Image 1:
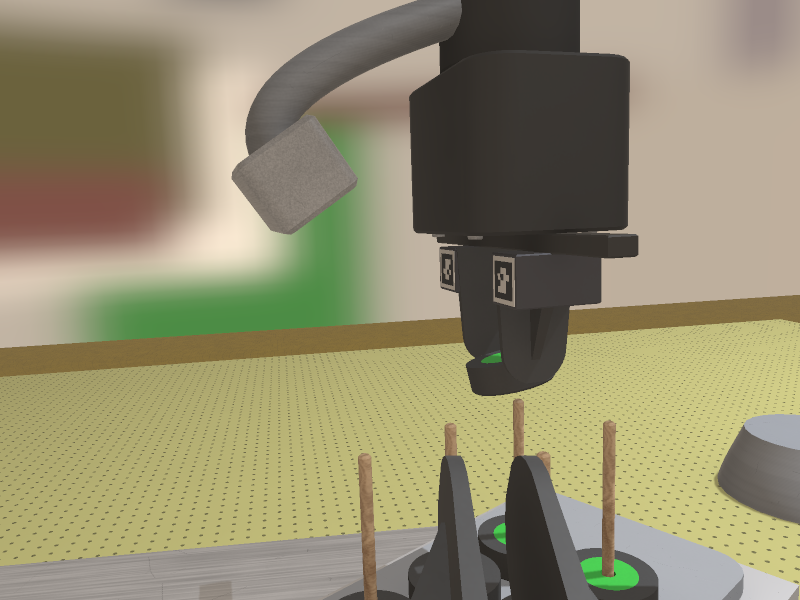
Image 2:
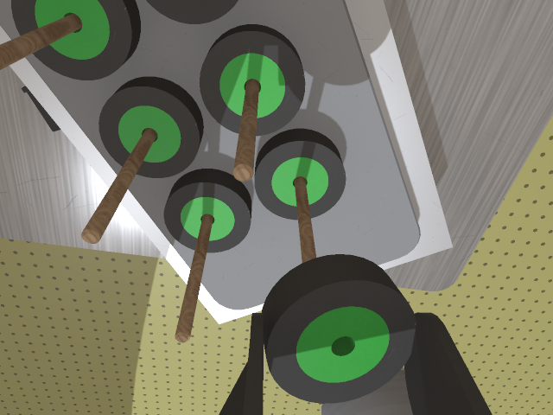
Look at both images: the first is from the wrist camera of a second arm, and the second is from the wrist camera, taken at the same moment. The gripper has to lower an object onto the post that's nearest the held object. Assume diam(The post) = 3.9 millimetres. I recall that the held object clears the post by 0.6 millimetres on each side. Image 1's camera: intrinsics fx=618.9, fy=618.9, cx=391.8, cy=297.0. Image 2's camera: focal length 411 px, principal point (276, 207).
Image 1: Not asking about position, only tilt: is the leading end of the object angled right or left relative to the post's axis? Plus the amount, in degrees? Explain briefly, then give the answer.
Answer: Leading end at (513, 383)
10 mm back along its center line: (507, 357)
If it were straight, that would be at (513, 356)
The difference has a component of 6.3 px left
At about 2.79 px/mm, that's 6.3 / 2.79 = 2.3 mm
Its back end leans asin(2.3 / 10) = 13° that way, so its leading end points right
=> 13 degrees right
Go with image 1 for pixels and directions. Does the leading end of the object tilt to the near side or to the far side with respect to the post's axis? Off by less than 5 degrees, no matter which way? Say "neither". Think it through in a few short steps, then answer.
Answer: Leading end at (513, 383)
10 mm back along its center line: (507, 357)
If it were straight, that would be at (513, 356)
The difference has a component of 0.2 px to the far side
At about 0.63 px/mm, that's 0.2 / 0.63 = 0.3 mm
Its back end leans asin(0.3 / 10) = 2° that way, so its leading end points to the near side
=> neither
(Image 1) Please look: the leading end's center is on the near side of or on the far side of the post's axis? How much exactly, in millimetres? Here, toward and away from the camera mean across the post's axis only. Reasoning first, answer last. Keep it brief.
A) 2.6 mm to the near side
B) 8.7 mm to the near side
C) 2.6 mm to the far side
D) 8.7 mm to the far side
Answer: Image 1: leading end at (513, 383), post at (518, 399)
Image 2: leading end at (329, 313), post at (313, 296)
Let g be the gap along the axis, d the offset away from image 1's camera, and s the offset to the right in image 1
s ≈ -1.6 mm
In image 1 it looks 5.9 mm out along the axis: 0.96 g + 0.29 d = 5.9
In image 2 it looks 3.0 mm across the axis (right is positive): 0.81 d - 0.58 s = 3.0
Solving: g = 5.4 mm, d = 2.6 mm
=> C
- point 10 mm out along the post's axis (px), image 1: (518, 372)
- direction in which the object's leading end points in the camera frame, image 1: [0.25, 0.97, 0.05]
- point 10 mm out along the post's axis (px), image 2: (317, 330)
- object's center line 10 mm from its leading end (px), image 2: (342, 344)
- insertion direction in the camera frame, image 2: [-0.01, -0.56, 0.83]
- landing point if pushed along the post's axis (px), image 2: (326, 295)
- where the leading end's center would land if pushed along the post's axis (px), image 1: (513, 397)
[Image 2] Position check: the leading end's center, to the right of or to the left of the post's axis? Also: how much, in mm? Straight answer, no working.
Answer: 3.0 mm right
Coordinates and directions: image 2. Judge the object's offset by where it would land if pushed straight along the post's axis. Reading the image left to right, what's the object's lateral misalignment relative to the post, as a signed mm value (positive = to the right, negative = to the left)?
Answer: +3.0 mm
